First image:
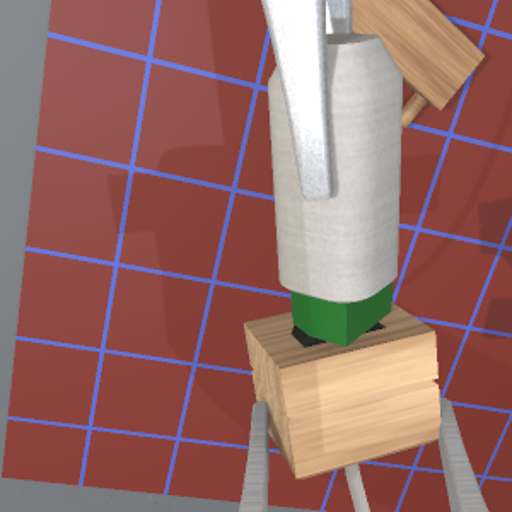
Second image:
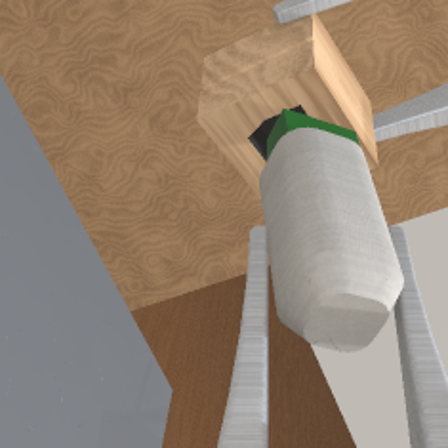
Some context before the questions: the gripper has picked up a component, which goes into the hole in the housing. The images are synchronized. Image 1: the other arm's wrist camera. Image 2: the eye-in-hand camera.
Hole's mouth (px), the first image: (333, 326)
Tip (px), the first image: (339, 320)
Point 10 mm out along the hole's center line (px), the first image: (327, 277)
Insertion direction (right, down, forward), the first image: [0.13, 0.91, 0.38]
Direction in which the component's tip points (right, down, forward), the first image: [0.05, 0.87, 0.50]
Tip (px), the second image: (305, 144)
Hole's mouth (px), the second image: (289, 144)
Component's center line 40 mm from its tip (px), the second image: (336, 280)
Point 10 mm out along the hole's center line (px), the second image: (290, 176)
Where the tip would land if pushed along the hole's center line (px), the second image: (305, 137)
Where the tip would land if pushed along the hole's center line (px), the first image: (340, 332)
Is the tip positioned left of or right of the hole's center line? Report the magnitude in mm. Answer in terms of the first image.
Right, 1.2 mm
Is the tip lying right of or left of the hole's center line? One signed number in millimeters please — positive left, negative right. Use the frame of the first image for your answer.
-1.2
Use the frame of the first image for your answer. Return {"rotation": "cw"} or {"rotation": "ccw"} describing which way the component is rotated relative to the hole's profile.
{"rotation": "ccw"}
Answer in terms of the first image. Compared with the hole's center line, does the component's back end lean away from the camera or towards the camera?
Towards
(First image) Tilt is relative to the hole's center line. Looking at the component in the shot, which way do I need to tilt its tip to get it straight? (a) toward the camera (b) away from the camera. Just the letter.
a
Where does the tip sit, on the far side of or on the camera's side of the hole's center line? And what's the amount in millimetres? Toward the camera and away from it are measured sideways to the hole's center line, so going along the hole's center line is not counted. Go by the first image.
Camera's side, 3.5 mm
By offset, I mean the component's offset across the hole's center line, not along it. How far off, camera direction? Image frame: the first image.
3.5 mm too close to the camera.
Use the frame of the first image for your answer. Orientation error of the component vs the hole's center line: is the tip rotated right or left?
Left
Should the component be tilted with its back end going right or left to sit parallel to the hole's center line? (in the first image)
Left
